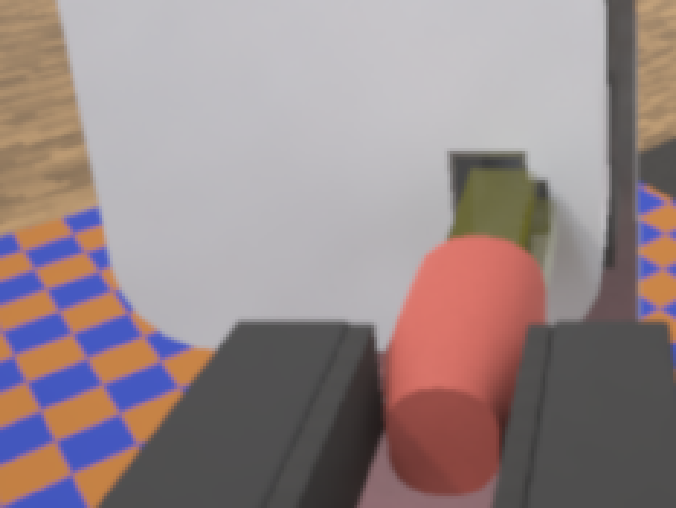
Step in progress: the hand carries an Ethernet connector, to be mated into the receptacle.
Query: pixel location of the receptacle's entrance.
(490, 207)

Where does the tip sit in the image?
(504, 217)

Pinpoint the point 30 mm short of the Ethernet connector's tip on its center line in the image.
(451, 412)

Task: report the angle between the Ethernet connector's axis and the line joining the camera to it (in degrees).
31 degrees

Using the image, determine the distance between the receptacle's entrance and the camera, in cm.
11.4 cm

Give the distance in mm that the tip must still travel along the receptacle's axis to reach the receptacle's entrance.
1.1 mm

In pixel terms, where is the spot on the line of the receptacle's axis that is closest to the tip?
(488, 212)
